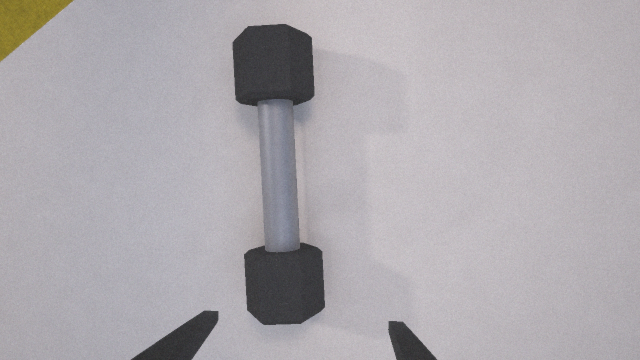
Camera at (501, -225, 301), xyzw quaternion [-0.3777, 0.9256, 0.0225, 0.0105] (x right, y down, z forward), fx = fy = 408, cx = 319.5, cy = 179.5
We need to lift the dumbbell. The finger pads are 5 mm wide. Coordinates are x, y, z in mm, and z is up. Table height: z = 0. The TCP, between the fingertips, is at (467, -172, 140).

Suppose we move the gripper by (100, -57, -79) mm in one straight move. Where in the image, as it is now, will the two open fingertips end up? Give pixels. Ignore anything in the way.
(202, 80) and (318, 84)

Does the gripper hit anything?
No
